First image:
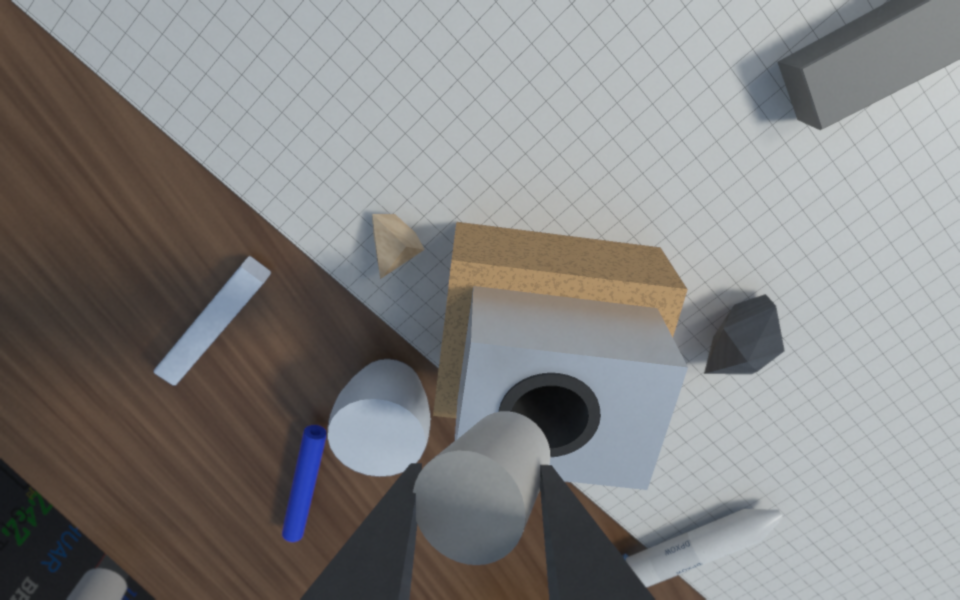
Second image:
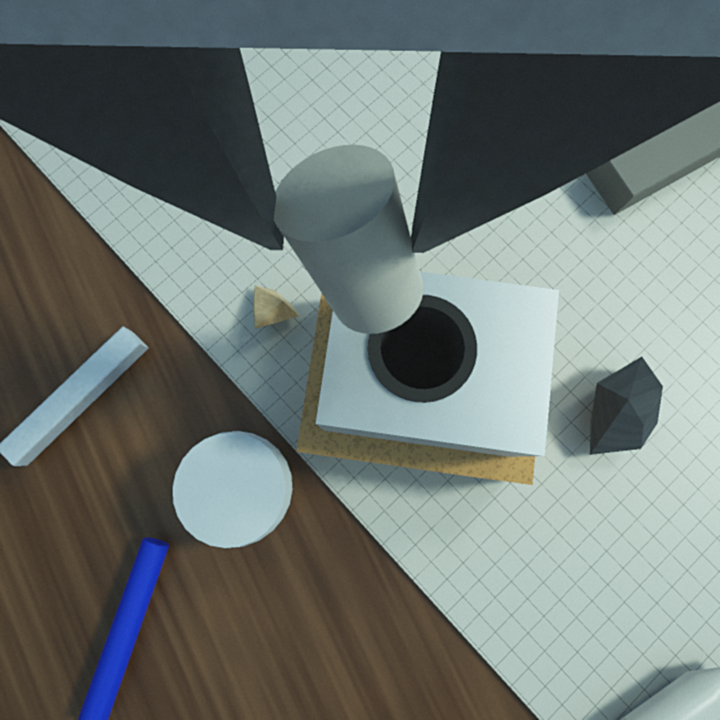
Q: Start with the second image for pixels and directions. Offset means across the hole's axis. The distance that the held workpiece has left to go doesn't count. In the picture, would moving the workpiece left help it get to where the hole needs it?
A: No
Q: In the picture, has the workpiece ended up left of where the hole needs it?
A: Yes
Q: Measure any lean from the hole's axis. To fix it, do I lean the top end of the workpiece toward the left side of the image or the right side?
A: Right side
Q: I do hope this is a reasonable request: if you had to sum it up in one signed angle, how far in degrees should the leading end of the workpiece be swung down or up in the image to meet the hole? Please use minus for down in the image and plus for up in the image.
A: +19.6°
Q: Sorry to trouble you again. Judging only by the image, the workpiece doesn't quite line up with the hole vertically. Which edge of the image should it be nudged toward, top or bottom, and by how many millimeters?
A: Bottom, 8 mm
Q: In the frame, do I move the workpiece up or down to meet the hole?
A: down
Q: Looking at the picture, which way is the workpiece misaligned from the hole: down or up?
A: Up
